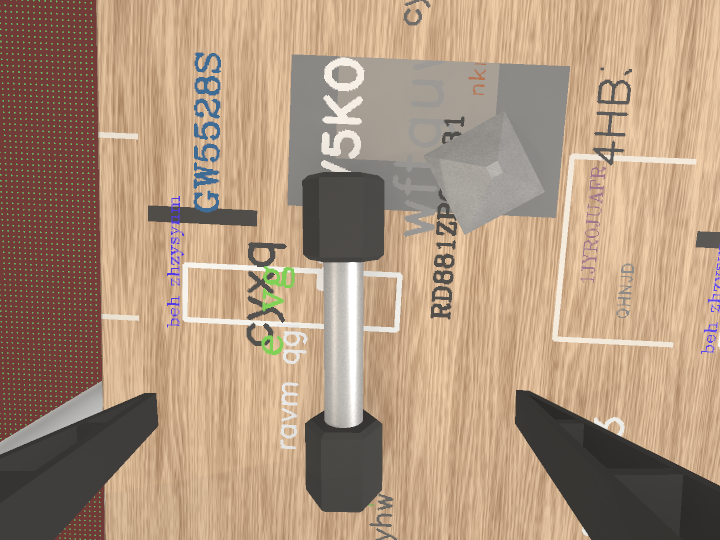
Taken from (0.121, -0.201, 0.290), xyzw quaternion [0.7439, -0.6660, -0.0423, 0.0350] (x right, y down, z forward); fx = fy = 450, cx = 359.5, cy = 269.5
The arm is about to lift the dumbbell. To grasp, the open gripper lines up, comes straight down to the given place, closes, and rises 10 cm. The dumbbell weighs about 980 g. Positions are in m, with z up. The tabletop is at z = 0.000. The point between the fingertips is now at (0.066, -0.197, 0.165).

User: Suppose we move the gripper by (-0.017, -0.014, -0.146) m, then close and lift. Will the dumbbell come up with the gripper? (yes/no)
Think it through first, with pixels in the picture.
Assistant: Open fingertips: (287, 340) and (456, 339)
Their height above the table: 0.019 m
Way in: clear.
The fingers overlap it by 0.014 m from their tips.
Width at the pads: 0.023 m
Once gripped, the pads press on it head-on.
Weight: about 980 g
Center of mass: (343, 340), 0.000 m horizontally from the middle of where it's gripped
The pads can hold that.
Answer: yes
